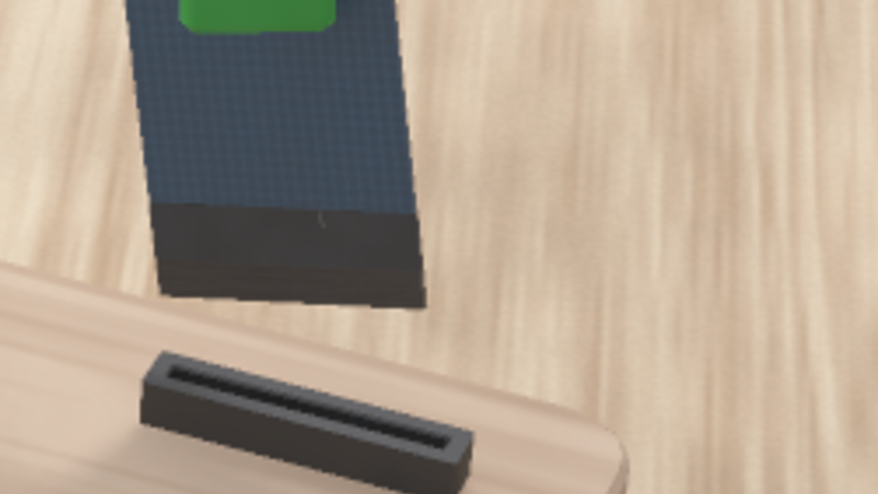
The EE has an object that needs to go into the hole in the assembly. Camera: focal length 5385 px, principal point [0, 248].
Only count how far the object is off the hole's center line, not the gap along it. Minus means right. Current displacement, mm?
2.4 mm
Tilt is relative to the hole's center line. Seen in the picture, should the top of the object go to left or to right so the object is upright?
right
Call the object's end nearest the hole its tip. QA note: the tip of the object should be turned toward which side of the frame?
Left
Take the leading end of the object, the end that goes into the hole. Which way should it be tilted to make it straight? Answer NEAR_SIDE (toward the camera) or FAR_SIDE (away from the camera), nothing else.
FAR_SIDE
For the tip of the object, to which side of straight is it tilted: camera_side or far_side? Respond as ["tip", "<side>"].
["tip", "camera_side"]
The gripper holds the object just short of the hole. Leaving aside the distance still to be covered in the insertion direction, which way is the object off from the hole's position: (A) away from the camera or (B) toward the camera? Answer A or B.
A
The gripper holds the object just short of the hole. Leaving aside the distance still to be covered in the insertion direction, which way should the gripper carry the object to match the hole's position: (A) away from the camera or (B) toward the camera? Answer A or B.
B
